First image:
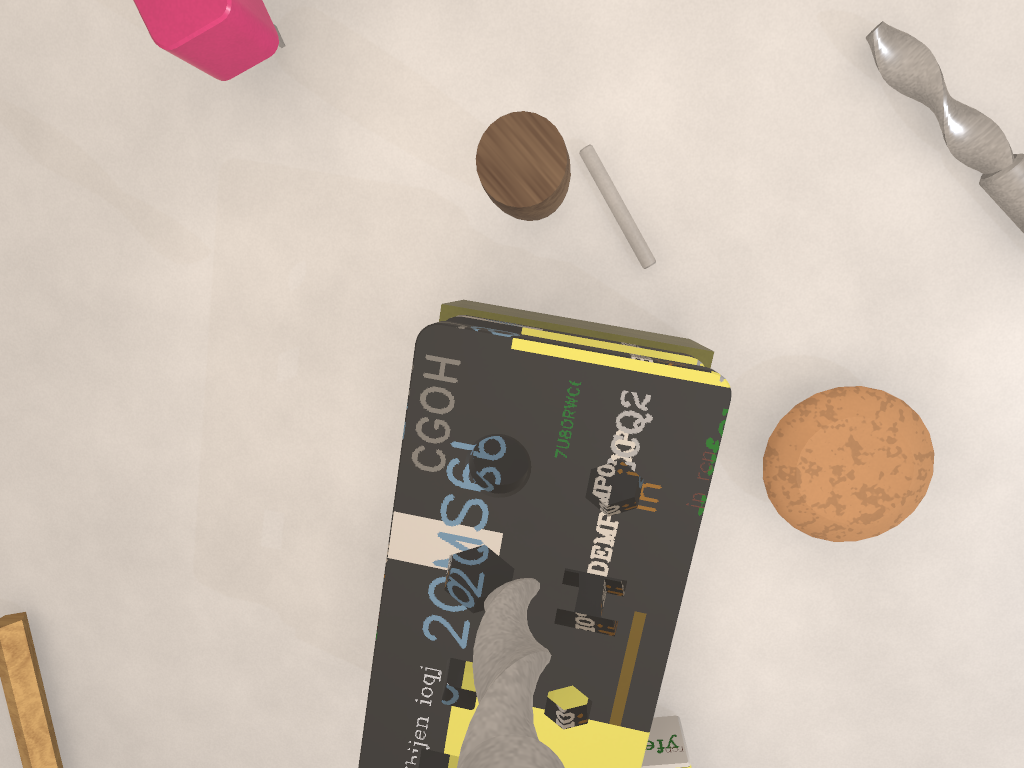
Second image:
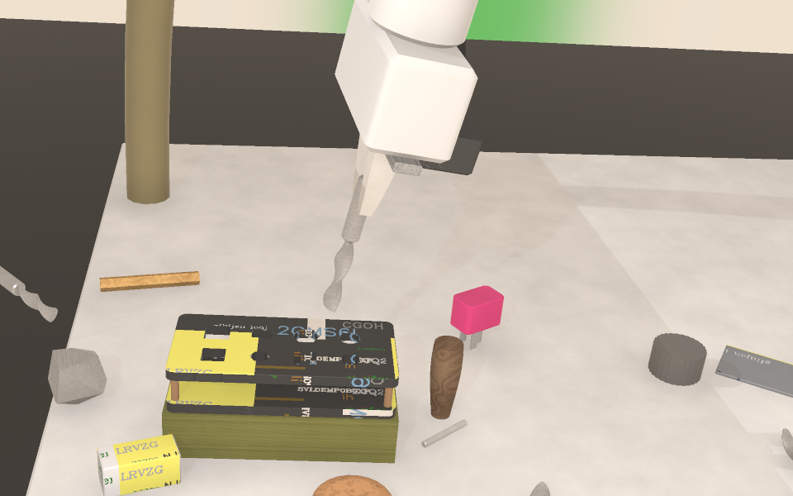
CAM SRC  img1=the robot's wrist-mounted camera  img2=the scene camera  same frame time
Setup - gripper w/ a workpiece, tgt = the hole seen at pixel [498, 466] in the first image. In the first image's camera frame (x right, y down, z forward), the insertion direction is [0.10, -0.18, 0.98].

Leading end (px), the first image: (512, 595)
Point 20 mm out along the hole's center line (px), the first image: (485, 498)
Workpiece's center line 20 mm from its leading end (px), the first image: (512, 642)
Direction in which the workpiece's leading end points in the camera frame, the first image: [0.00, 0.00, 1.00]
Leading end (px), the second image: (329, 307)
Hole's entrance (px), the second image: (349, 337)
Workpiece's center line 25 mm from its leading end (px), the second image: (338, 274)
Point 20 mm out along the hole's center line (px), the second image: (351, 311)
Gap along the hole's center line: 27 mm
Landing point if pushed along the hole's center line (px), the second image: (327, 343)
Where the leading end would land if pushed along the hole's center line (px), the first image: (523, 533)
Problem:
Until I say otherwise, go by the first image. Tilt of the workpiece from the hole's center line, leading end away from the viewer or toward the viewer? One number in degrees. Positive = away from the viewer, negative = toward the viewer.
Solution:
+11
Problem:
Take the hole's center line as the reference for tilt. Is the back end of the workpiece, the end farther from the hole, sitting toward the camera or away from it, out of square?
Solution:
Toward the camera
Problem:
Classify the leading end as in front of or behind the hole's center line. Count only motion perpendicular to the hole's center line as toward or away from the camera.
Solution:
Behind
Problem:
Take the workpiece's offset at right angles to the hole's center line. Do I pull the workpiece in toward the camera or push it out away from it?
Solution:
Pull it in toward the camera, 14 mm.
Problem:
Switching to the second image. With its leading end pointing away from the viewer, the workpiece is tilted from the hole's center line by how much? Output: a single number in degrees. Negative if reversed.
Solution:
+4
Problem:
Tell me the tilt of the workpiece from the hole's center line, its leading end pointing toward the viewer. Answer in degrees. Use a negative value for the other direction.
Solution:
-4
